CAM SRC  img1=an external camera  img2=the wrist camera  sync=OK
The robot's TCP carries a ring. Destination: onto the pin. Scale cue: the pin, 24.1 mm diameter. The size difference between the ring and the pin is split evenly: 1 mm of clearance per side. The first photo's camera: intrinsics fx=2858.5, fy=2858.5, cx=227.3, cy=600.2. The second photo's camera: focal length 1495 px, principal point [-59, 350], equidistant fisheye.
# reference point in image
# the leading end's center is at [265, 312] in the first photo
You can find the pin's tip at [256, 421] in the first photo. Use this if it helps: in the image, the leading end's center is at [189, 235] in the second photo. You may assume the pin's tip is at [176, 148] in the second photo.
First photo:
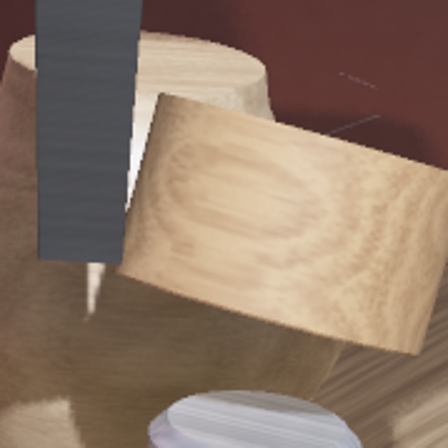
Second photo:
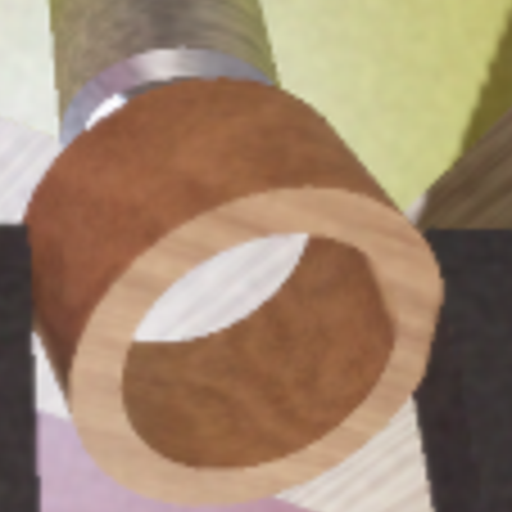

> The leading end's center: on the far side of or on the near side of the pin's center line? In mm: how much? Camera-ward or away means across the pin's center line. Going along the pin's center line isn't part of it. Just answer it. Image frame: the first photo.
0 mm
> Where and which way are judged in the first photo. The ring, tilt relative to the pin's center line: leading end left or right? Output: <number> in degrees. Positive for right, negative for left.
-10
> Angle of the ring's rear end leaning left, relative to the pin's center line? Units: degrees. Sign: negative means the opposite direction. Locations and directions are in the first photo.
-10
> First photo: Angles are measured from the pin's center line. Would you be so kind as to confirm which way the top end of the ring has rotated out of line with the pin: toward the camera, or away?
Away
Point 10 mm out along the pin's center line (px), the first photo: [264, 336]
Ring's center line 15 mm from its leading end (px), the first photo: [302, 180]
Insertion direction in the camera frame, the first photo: [-0.08, 0.91, 0.40]
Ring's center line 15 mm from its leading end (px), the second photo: [243, 325]
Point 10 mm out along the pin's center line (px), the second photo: [187, 218]
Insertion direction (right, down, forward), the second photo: [0.00, -0.79, 0.61]
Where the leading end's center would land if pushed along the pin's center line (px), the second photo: [175, 145]
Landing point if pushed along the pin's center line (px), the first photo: [255, 420]
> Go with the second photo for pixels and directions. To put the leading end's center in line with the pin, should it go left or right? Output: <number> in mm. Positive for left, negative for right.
0
